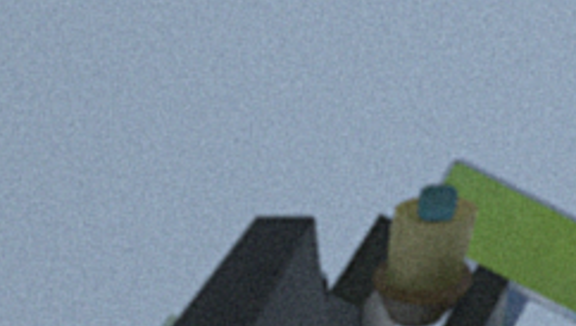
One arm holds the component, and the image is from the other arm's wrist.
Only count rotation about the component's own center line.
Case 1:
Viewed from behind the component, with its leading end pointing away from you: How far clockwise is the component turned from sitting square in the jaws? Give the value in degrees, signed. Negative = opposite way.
30.8

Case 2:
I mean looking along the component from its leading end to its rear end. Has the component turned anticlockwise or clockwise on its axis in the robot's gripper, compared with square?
Anticlockwise
